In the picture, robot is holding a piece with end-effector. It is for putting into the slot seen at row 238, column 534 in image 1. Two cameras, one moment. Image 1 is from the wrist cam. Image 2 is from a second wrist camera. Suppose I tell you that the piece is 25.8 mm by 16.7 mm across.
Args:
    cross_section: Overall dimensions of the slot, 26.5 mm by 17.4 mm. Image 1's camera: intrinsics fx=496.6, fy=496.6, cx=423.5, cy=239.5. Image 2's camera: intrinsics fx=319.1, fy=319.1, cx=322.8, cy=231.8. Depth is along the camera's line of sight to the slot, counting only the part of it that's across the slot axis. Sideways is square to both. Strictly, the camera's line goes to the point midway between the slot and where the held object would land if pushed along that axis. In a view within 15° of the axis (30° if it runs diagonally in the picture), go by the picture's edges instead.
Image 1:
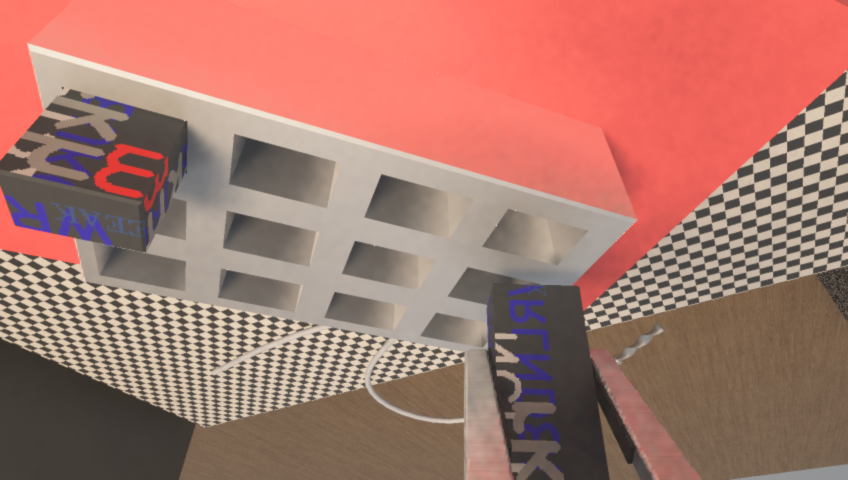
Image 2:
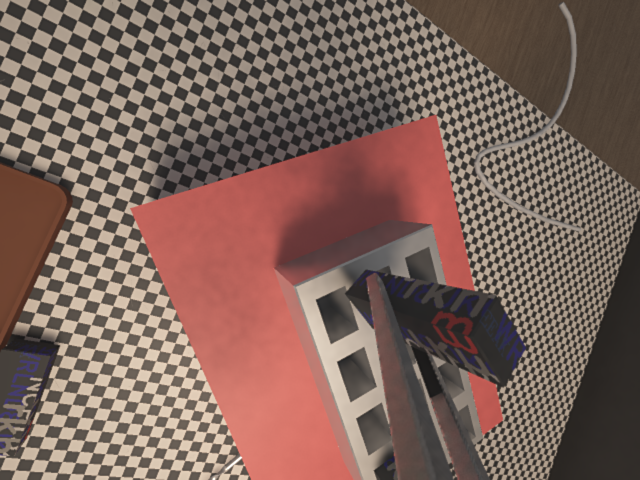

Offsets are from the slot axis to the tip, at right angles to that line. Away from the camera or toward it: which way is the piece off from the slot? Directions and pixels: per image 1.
away

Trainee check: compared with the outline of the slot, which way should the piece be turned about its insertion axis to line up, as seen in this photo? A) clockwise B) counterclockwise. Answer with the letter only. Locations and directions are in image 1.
A

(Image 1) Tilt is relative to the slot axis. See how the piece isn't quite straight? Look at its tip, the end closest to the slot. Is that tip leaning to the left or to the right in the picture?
Right

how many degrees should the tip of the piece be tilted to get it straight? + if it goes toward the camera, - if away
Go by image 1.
-8°

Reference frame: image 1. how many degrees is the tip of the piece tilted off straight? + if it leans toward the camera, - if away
+8°

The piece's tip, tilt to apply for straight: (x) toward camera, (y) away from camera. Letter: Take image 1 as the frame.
y

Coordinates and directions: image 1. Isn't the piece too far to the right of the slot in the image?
No

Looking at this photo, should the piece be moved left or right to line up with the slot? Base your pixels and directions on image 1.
It should be moved right.

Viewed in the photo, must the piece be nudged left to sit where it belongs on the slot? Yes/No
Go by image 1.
No
